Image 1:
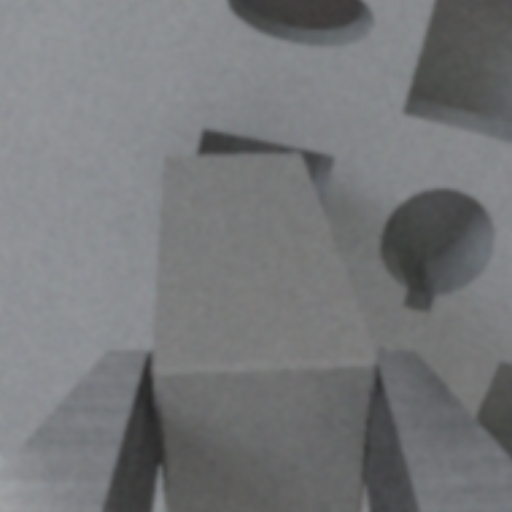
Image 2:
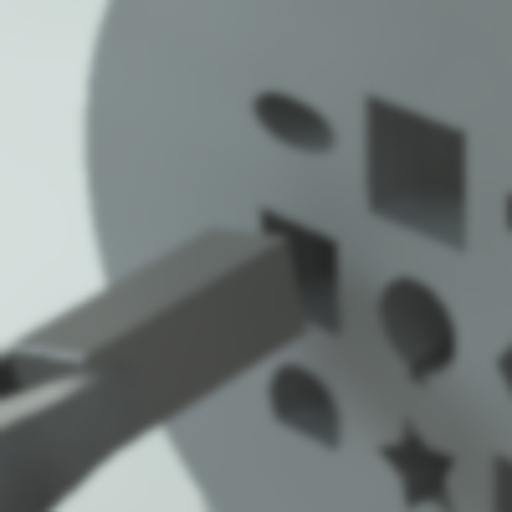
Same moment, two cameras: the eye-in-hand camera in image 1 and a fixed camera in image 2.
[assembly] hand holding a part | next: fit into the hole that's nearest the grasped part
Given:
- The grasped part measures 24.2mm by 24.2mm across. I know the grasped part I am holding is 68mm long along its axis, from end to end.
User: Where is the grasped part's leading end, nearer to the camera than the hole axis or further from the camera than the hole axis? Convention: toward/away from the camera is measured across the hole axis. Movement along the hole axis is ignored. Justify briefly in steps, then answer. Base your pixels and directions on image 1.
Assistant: Image 1: tip at (233, 215), hole at (254, 203)
Image 2: tip at (261, 278), hole at (299, 271)
Let g be the gap along the axis, d the offset away from image 1's camera, and s the offset to the right in image 1
s ≈ -3.9 mm
In image 1 it looks 2.2 mm out along the axis: 0.37 g + 0.93 d + 0.03 s = 2.2
In image 2 it looks 8.8 mm out along the axis: 0.8 g + 0.29 d - 0.53 s = 8.8
Solving: g = 8.8 mm, d = -1.0 mm
Answer: Nearer
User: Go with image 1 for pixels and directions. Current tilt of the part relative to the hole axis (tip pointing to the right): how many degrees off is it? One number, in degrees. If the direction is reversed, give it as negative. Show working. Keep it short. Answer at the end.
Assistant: Tip at (233, 215)
50 mm back along its center line: (253, 365)
If it were straight, that would be at (222, 359)
The difference has a component of 32.1 px to the right
At about 7.59 px/mm, that's 32.1 / 7.59 = 4.2 mm
Its rear end leans asin(4.2 / 50) = 5° that way, so its tip points to the left
Answer: -5
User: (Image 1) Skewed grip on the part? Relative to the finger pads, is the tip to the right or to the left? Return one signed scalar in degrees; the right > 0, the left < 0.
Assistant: -5
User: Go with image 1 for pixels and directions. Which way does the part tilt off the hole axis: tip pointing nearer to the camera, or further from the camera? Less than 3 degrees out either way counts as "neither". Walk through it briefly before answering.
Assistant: Tip at (233, 215)
50 mm back along its center line: (253, 365)
If it were straight, that would be at (222, 359)
The difference has a component of 4.3 px further from the camera
At about 6.4 px/mm, that's 4.3 / 6.4 = 0.7 mm
Its rear end leans asin(0.7 / 50) = 1° that way, so its tip points nearer to the camera
Answer: neither
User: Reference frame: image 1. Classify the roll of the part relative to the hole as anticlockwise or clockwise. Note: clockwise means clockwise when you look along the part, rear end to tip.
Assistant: Anticlockwise
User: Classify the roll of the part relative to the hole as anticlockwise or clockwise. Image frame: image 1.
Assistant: Anticlockwise
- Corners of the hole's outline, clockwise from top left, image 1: (202, 128), (335, 156), (303, 273), (178, 249)
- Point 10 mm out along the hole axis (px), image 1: (254, 223)
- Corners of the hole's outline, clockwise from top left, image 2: (259, 206), (337, 240), (340, 336), (263, 300)
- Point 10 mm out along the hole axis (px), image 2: (269, 287)
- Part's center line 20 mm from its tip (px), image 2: (204, 312)
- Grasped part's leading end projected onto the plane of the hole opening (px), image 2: (287, 264)
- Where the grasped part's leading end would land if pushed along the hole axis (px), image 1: (235, 197)
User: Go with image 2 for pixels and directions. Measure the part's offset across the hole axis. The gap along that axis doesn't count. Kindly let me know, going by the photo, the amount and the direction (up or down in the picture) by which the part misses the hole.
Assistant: Up, 2.7 mm
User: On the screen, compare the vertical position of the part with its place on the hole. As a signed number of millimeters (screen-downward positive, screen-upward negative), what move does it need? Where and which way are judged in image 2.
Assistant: +2.7 mm
